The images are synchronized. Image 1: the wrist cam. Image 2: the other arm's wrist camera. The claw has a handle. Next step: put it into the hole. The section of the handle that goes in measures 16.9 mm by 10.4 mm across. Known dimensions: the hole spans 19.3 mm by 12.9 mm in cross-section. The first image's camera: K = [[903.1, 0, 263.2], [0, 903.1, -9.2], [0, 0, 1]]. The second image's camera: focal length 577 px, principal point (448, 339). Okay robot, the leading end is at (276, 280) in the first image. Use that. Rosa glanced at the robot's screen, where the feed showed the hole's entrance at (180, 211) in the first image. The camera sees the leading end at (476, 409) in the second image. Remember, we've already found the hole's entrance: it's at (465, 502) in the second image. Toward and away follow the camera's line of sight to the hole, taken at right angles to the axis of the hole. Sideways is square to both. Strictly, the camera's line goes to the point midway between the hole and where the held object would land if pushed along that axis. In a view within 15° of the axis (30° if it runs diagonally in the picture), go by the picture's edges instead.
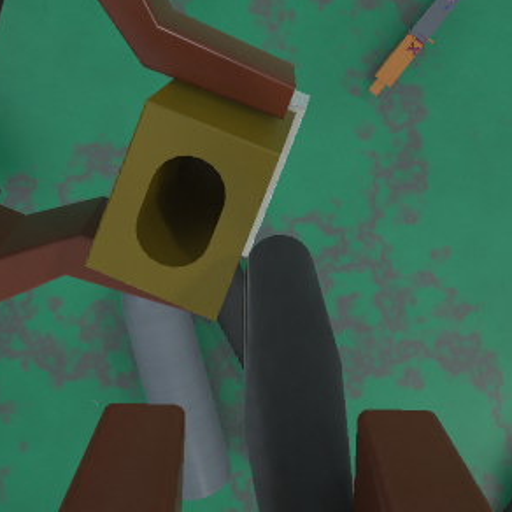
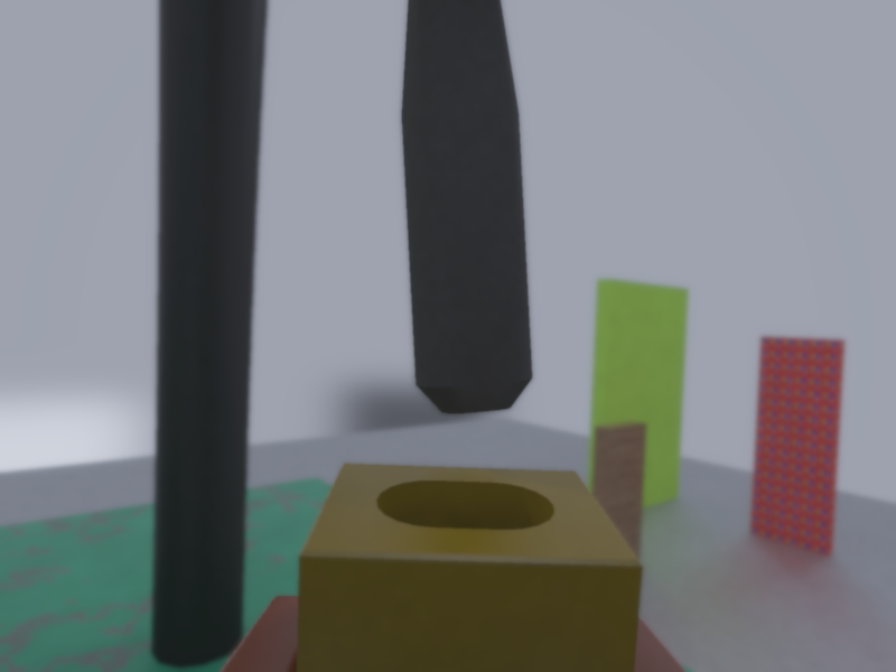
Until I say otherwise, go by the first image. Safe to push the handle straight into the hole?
No. Swing the handle's back end 6° left and 6° to the far side, pivoting on its leading end. Twist it 16° clockwise, as seen from its back end. Move the handle 18.7 mm left and 1.5 mm to the near side. Then slide it straight in.
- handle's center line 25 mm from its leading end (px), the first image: (285, 344)
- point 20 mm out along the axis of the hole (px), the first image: (152, 253)
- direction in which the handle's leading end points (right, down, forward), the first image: [-0.03, -0.01, 1.00]
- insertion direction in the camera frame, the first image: [0.11, -0.06, 0.99]
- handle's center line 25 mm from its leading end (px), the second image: (466, 231)
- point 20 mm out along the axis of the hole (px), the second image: (474, 319)
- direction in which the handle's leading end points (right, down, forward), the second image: [0.05, 1.00, 0.01]
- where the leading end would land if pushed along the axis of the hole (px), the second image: (474, 450)
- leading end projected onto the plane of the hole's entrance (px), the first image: (280, 267)
